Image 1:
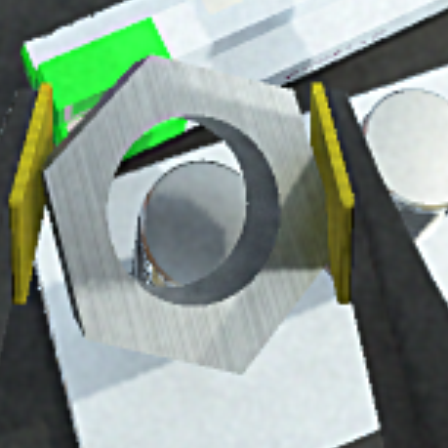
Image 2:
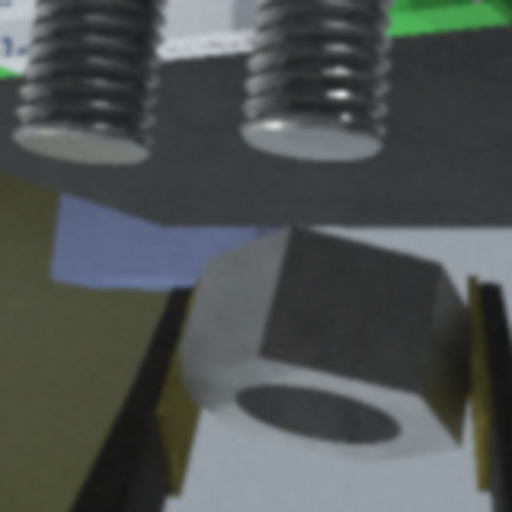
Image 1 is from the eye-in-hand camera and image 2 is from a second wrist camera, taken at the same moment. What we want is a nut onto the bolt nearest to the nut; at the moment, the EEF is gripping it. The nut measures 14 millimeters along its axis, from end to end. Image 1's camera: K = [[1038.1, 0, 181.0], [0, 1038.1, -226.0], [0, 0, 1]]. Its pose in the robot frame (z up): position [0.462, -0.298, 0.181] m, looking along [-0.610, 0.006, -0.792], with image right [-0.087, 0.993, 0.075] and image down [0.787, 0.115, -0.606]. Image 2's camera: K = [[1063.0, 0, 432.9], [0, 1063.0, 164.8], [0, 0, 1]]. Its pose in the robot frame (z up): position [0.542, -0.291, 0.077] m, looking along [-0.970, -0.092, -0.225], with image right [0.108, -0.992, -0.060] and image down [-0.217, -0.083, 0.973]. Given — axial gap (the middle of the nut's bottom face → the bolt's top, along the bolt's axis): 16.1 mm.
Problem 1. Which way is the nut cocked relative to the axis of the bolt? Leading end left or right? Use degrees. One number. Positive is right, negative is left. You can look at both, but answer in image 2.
8
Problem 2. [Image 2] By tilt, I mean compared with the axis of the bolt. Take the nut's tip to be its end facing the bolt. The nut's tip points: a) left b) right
b
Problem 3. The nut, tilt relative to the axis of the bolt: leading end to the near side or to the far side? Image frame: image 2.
far side
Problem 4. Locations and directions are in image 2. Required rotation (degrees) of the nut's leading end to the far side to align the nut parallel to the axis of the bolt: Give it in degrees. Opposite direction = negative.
-17
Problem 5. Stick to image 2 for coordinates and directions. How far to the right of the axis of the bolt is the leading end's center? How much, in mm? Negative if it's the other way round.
4.9
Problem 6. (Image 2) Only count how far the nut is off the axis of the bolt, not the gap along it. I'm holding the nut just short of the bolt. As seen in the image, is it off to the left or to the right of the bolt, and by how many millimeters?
To the right, 4.9 mm
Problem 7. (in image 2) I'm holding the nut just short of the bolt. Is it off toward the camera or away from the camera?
It's off toward the camera.
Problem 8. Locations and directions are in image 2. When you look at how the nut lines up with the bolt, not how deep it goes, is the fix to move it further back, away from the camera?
Yes
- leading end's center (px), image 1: (170, 200)
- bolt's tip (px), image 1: (203, 223)
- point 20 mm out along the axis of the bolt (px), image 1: (221, 173)
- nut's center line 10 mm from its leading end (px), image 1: (188, 206)
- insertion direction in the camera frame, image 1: [-0.07, 0.61, 0.79]
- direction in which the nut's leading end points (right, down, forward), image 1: [-0.18, 0.32, 0.93]
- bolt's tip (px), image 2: (312, 144)
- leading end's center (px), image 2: (346, 291)
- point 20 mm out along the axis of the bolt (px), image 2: (295, 327)
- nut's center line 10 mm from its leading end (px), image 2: (325, 381)
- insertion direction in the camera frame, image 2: [0.06, -0.97, 0.22]
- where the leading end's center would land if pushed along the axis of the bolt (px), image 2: (357, 143)
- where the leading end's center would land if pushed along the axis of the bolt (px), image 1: (161, 237)
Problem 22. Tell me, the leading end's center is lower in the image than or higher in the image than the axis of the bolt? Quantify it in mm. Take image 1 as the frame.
lower, 1.7 mm
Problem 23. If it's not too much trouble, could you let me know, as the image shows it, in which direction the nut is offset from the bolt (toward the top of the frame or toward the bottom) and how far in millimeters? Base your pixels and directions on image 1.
Toward the bottom of the frame, 1.7 mm
